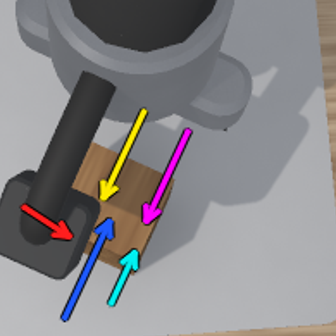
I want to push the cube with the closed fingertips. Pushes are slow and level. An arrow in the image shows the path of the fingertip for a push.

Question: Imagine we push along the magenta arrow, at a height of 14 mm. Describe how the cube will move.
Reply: It slides, and turns clockwise by about 25° (seen from above).
